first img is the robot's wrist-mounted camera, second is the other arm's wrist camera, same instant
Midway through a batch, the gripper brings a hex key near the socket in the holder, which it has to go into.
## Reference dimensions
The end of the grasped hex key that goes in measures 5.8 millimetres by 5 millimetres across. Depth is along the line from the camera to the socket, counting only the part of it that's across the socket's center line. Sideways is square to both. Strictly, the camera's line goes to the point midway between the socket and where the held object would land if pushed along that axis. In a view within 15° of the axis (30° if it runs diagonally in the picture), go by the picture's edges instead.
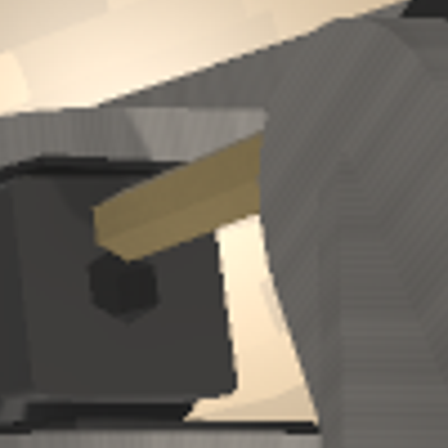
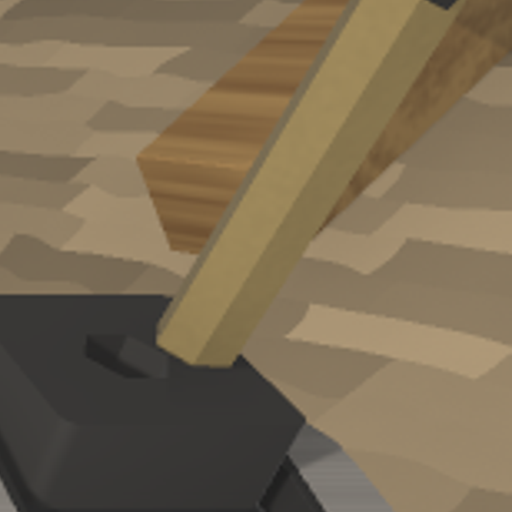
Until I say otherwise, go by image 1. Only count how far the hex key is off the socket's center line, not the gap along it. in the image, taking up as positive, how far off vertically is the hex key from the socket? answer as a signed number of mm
+4.4 mm
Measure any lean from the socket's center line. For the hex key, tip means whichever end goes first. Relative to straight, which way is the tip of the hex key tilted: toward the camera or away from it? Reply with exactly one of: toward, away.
toward
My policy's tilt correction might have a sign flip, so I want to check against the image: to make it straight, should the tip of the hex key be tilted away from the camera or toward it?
The tip should be tilted away from the camera.
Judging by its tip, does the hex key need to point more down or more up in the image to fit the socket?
up
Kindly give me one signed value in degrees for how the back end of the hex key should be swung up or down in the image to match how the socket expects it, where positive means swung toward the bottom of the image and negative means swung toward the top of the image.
+2.3°
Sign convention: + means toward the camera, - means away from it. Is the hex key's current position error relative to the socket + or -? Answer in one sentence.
The error is -.
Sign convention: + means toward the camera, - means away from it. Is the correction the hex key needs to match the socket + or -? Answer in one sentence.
The correction is +.
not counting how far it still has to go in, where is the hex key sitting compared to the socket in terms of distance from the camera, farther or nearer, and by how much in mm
farther, 1.4 mm
